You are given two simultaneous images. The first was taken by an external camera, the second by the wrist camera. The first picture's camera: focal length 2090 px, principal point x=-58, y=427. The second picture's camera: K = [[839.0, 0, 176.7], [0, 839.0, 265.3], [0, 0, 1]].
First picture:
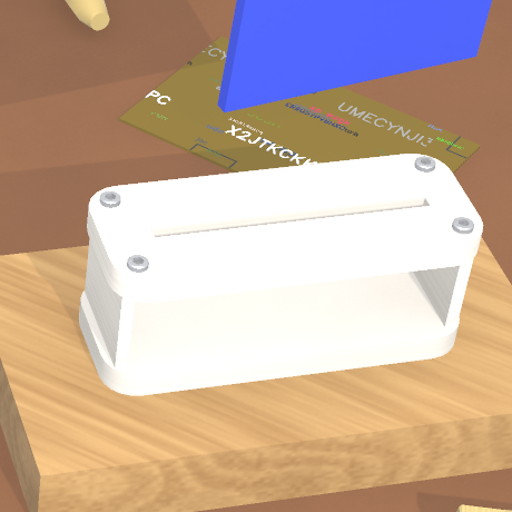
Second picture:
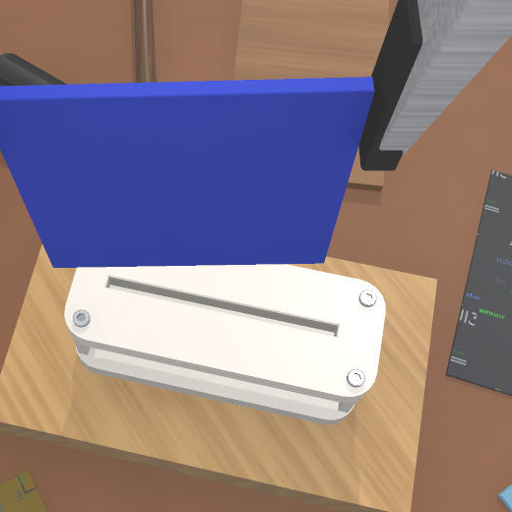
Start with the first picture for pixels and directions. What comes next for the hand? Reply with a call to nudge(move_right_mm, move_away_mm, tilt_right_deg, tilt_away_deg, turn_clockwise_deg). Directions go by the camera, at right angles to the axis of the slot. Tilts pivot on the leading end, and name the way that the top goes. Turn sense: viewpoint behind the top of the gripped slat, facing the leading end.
nudge(-7.2, -6.5, -2, -1, 13)
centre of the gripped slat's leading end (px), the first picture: x=349, y=81
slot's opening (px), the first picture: x=292, y=215
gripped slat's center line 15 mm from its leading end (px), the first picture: x=363, y=21
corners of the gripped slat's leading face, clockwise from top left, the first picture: x=217, y=105, x=468, y=50, x=476, y=57, x=224, y=113
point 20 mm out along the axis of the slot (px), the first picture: x=304, y=144
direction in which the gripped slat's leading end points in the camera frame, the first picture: [-0.06, 0.73, 0.68]
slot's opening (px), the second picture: x=220, y=305
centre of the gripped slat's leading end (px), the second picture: x=187, y=260
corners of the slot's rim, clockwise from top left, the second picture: x=108, y=276, x=338, y=325, x=336, y=336, x=105, y=286
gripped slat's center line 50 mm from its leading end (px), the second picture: x=179, y=152
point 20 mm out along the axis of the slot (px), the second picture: x=224, y=278
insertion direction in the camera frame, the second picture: [0.00, 0.39, 0.92]
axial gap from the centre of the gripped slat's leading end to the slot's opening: 34 mm
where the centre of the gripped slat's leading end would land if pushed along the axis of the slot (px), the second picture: x=186, y=308
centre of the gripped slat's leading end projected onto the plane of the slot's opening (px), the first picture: x=326, y=203
